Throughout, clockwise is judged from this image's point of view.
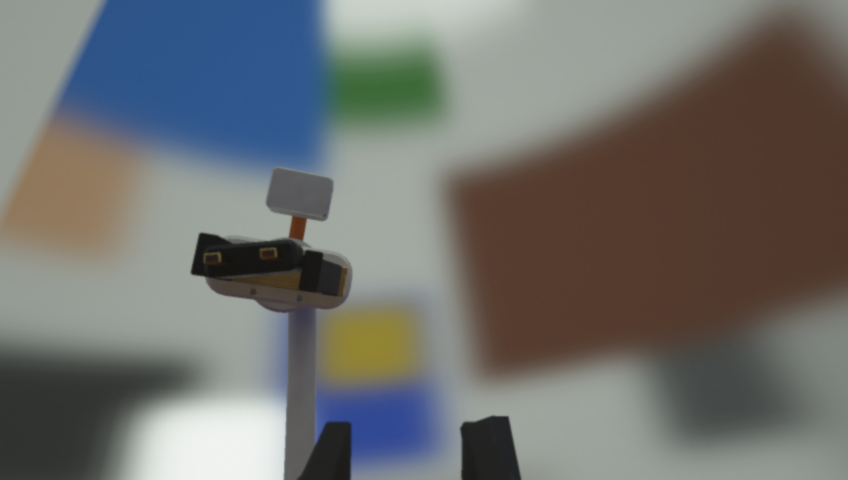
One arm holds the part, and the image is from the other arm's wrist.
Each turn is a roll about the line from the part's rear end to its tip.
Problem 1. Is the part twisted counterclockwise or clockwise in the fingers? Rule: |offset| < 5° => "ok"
counterclockwise
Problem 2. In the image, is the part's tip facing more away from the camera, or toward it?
toward
